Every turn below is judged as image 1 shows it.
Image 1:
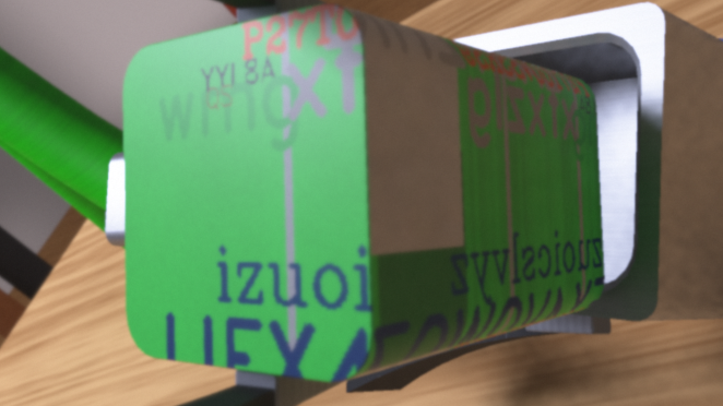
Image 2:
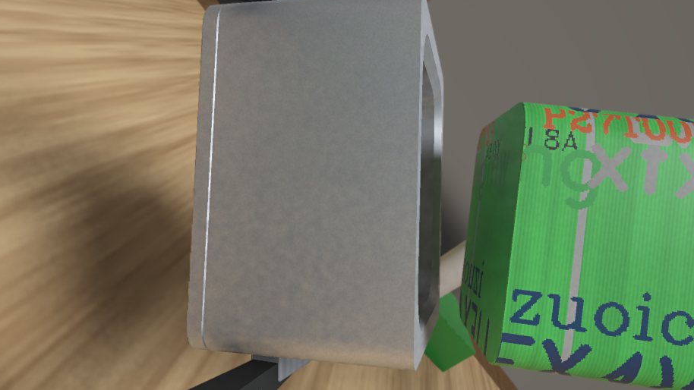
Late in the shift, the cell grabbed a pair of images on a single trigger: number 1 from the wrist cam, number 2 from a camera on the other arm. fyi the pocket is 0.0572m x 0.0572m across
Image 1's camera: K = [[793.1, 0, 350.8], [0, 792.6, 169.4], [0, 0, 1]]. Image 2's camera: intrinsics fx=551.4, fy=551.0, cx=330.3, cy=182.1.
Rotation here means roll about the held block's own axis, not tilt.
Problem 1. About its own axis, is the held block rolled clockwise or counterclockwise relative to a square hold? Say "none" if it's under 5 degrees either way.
none
